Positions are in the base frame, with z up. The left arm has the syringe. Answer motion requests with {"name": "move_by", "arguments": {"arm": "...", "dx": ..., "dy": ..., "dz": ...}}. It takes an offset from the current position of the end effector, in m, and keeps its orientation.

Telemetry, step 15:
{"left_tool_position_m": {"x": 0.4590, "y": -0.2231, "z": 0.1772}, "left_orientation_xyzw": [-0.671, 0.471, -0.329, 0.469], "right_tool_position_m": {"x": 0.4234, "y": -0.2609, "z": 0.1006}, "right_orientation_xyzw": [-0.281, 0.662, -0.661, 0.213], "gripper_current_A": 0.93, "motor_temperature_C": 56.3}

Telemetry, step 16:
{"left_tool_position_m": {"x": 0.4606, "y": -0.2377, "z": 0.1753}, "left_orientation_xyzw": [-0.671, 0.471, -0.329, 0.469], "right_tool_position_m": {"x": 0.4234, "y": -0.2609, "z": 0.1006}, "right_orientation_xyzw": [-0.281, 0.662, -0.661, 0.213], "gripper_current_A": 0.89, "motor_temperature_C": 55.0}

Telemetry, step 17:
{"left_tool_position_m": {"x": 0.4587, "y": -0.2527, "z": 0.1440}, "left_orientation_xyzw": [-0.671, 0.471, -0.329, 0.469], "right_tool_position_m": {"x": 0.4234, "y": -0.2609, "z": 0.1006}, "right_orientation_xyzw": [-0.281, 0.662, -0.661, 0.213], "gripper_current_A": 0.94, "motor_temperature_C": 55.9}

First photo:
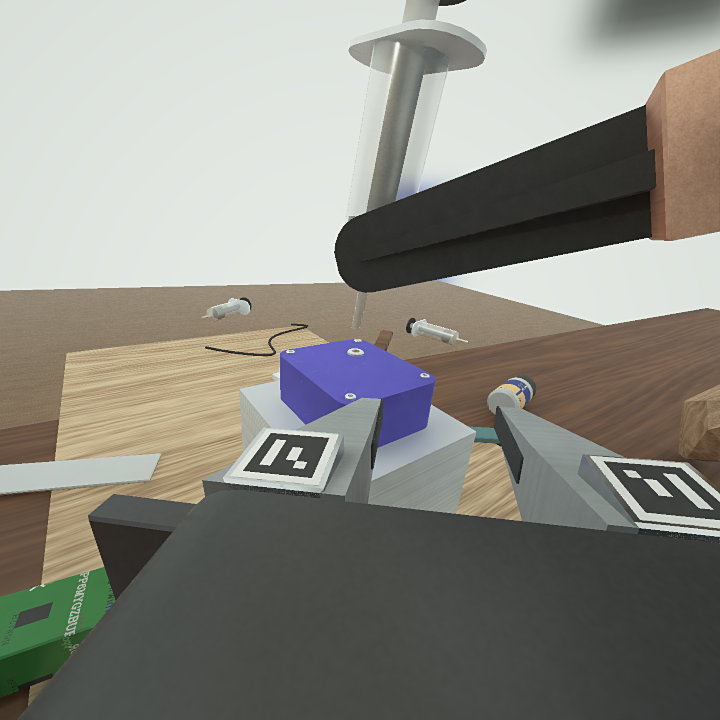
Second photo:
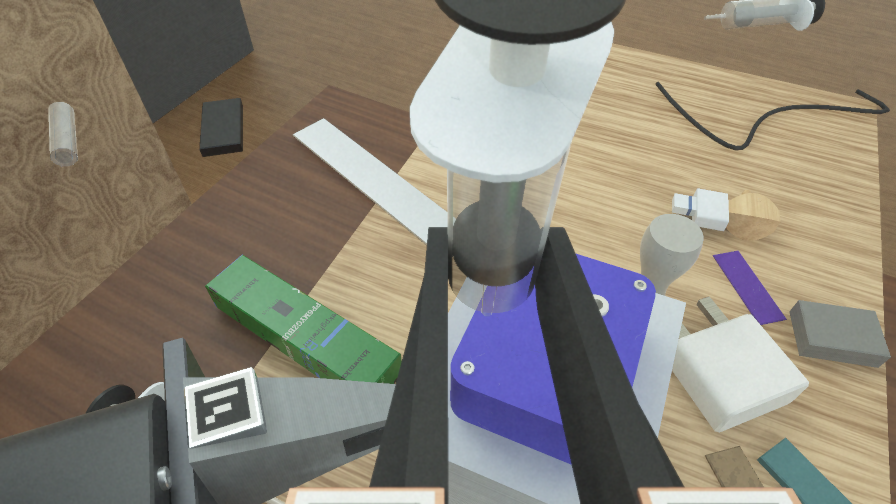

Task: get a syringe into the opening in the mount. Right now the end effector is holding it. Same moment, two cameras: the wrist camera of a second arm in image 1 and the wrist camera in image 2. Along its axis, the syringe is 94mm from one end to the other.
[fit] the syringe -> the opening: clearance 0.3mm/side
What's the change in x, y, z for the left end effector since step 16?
{"x": -0.0019, "y": -0.0150, "z": -0.0313}
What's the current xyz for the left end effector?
{"x": 0.4587, "y": -0.2527, "z": 0.1440}
